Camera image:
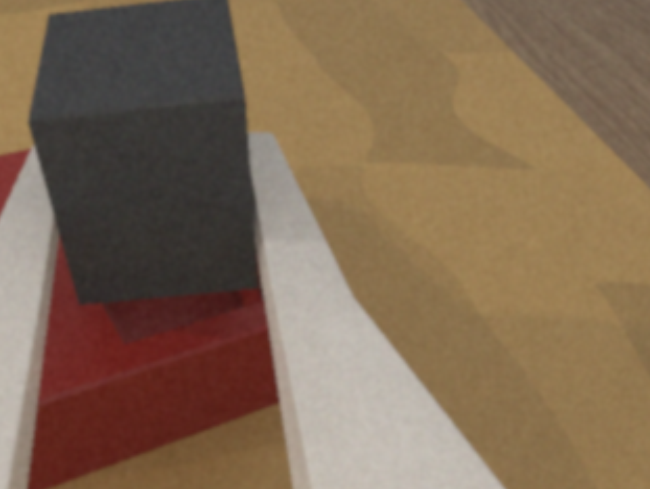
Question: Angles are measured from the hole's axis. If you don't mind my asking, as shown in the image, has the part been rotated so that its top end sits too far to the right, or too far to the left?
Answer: Its top end sits 8° too far to the left.

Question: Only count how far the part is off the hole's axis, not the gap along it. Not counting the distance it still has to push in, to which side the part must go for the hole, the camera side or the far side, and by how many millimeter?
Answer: To the far side, 3 mm.

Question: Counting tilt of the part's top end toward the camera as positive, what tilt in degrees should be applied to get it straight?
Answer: -7°

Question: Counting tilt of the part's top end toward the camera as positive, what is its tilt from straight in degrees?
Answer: 7°

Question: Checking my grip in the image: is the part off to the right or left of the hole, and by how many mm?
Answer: Left, 3 mm

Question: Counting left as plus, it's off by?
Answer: 3 mm

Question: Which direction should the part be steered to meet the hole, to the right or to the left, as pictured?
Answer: It should be steered to the right.

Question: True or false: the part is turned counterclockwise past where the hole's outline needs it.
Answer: False
